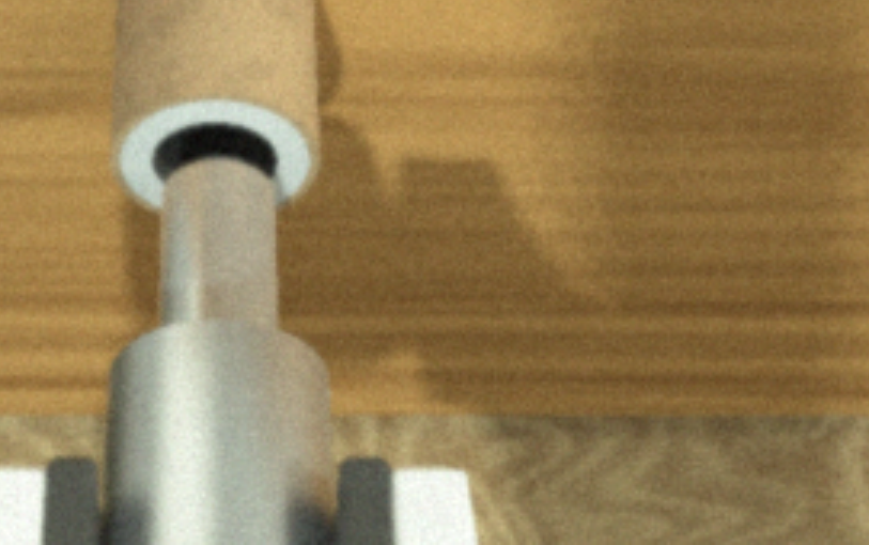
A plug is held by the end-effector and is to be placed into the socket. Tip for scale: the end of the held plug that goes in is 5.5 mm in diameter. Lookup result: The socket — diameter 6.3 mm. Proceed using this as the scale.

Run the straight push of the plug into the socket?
Yes. It's lined up and straight, so slide it straight in.
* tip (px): [218, 181]
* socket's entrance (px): [214, 160]
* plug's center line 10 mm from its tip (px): [218, 363]
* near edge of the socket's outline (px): [214, 120]
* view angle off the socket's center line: 53 degrees
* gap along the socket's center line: 1 mm
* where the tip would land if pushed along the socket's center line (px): [218, 160]
